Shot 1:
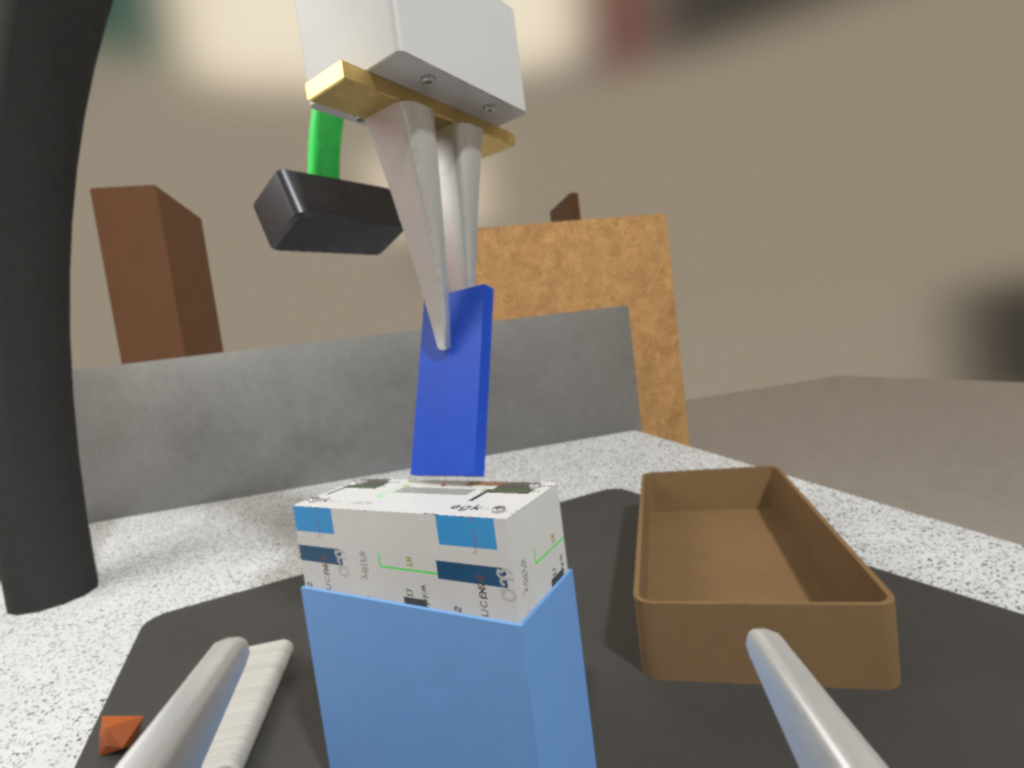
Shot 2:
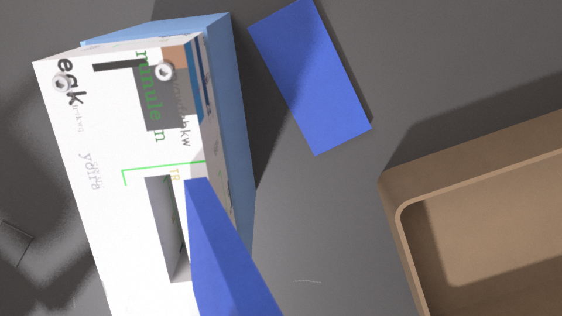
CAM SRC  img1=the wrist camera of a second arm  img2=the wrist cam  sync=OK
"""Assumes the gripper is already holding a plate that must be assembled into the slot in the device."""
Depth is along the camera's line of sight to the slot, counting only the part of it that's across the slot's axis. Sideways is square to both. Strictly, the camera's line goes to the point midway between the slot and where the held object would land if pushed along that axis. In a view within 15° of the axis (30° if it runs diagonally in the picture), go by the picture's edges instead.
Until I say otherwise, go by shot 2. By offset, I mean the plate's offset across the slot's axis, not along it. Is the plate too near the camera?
Yes
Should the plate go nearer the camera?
No
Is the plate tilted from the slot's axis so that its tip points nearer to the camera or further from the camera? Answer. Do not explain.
Further
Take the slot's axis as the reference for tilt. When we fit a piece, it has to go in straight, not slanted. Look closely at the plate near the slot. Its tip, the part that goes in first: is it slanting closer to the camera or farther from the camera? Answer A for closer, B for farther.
B
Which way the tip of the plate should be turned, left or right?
It should be turned to the right.
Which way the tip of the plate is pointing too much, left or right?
It points too much to the left.
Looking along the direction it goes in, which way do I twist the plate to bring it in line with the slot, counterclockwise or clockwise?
Twist it 7° counterclockwise.
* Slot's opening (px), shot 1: (433, 490)
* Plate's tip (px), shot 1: (446, 476)
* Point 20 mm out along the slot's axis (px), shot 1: (425, 436)
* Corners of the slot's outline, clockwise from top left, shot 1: (391, 492), (404, 486), (477, 489), (466, 495)
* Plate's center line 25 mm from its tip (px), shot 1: (450, 410)
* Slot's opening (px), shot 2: (170, 231)
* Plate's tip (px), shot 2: (198, 234)
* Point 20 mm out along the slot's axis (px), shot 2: (151, 277)
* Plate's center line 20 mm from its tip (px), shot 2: (215, 276)
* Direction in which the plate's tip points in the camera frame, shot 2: [-0.35, -0.31, 0.89]
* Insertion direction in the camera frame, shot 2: [-0.02, -0.36, 0.93]
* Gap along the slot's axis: 3 mm
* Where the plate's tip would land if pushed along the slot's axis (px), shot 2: (200, 228)
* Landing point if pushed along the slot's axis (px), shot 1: (447, 484)
